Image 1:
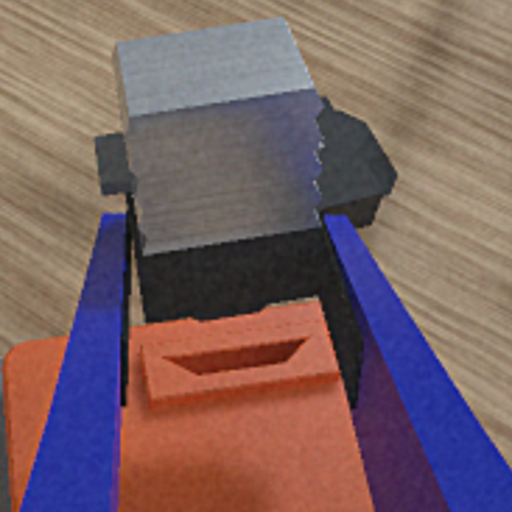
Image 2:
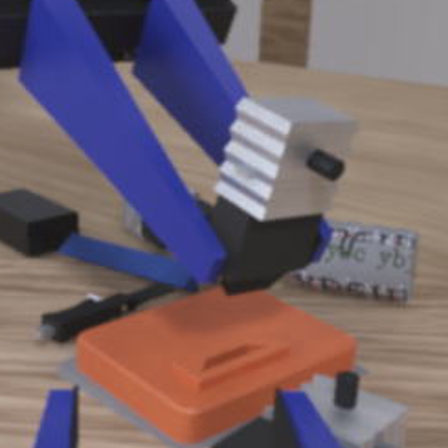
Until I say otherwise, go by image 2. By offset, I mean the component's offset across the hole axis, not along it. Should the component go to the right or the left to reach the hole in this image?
The left
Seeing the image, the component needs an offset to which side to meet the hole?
The left
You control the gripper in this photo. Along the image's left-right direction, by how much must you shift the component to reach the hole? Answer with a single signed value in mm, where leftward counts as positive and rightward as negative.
+1.5 mm
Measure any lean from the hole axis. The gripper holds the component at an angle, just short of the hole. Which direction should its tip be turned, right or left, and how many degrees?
Right, 9 degrees
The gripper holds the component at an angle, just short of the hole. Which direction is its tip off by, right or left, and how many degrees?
Left, 9 degrees
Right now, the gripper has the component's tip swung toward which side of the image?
Left
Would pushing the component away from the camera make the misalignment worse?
Yes
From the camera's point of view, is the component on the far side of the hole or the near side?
The far side
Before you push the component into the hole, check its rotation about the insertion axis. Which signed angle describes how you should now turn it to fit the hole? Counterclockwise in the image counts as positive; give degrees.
+2°
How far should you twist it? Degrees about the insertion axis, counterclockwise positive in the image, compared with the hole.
+2
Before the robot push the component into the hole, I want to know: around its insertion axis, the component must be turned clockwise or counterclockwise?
Counterclockwise
